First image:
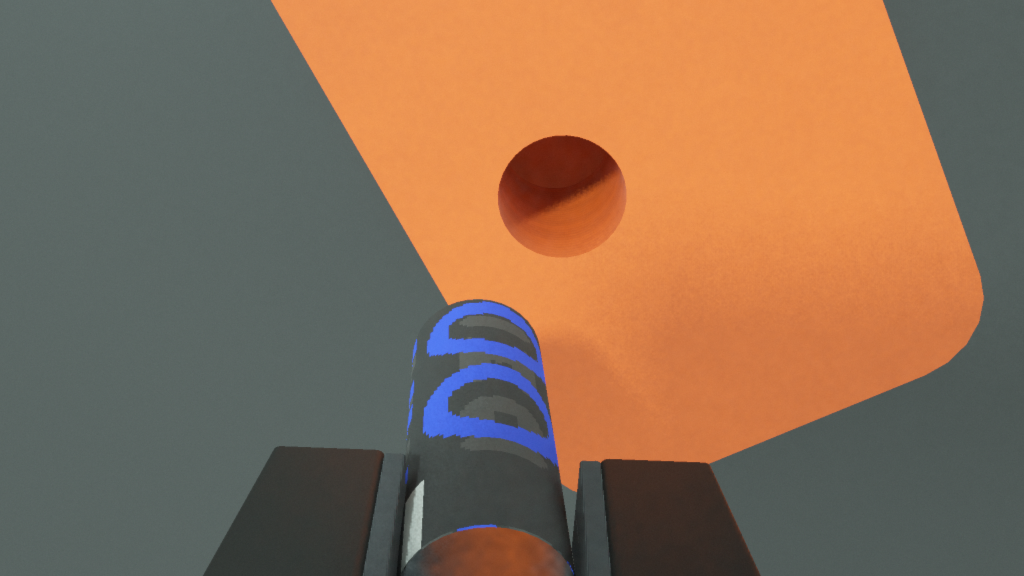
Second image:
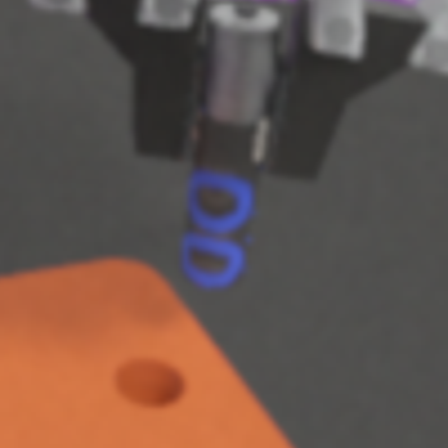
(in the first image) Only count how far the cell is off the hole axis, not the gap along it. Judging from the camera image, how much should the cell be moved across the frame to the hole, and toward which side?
7.7 mm toward the right
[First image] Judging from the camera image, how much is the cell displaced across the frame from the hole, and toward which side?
7.7 mm toward the left
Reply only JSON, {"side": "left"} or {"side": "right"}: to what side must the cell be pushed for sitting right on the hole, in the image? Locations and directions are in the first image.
{"side": "right"}
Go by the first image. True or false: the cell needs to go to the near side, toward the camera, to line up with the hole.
True
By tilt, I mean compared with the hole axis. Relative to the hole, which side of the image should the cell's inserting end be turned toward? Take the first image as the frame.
Right
